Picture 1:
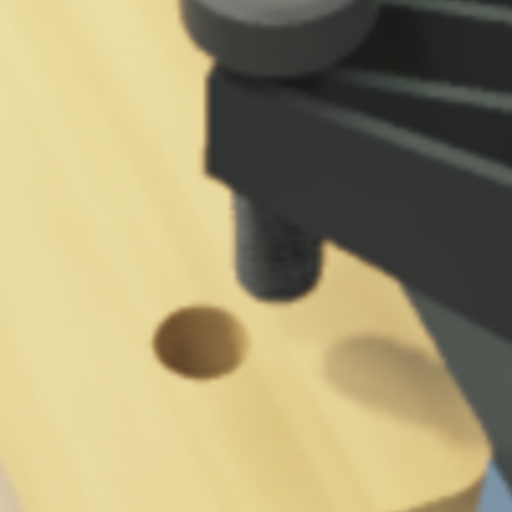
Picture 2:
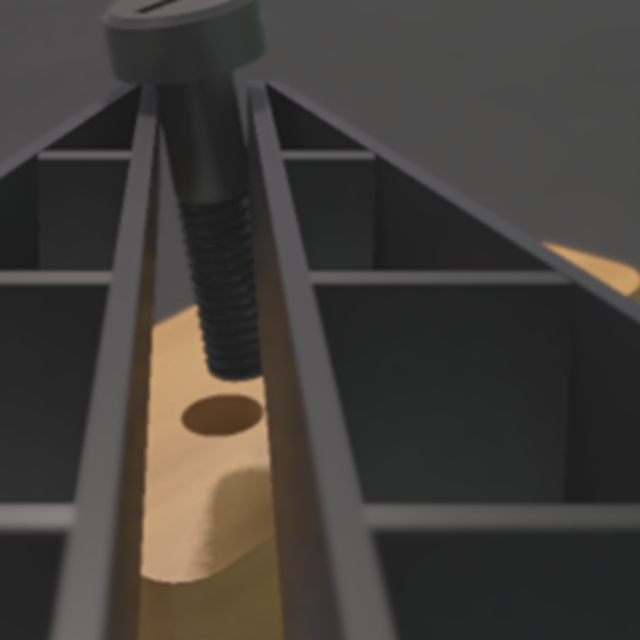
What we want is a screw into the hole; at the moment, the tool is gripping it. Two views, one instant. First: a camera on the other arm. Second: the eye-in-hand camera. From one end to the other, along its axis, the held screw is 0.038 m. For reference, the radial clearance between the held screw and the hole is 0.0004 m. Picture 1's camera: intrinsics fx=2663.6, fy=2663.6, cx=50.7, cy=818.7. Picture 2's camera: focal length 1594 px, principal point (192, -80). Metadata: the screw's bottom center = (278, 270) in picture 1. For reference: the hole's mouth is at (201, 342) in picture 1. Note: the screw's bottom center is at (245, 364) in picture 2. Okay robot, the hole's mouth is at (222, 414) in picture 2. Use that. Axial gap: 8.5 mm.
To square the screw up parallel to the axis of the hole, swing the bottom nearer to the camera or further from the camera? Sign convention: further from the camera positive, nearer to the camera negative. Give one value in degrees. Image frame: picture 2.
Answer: 1.7

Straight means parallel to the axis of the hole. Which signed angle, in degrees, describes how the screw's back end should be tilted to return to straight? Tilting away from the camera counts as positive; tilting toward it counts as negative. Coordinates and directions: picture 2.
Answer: -1.7°

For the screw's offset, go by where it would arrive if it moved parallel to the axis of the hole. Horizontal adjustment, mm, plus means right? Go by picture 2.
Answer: -2.9 mm

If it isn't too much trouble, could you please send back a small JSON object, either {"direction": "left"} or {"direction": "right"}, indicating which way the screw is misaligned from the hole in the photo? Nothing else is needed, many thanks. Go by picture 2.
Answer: {"direction": "right"}

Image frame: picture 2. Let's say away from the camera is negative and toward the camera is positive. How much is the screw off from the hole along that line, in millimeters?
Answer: +5.9 mm

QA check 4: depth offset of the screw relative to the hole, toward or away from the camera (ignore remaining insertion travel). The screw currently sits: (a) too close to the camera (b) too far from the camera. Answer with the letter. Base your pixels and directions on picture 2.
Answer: a

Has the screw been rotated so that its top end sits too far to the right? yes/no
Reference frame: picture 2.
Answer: no

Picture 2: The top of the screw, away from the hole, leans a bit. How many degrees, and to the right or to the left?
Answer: 3.9° to the left
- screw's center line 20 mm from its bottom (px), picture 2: (211, 176)
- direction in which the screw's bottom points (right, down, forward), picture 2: [0.17, 0.97, 0.18]
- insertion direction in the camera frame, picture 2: [0.10, 0.97, 0.21]
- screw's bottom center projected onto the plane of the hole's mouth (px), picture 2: (253, 441)
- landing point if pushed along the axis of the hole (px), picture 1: (274, 336)

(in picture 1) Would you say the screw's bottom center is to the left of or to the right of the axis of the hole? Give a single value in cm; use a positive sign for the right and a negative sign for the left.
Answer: 0.65

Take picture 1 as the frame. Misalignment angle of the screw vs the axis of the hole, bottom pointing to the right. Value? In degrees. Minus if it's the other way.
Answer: 2.7

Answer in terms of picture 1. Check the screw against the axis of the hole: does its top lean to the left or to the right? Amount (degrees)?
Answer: 2.7° left
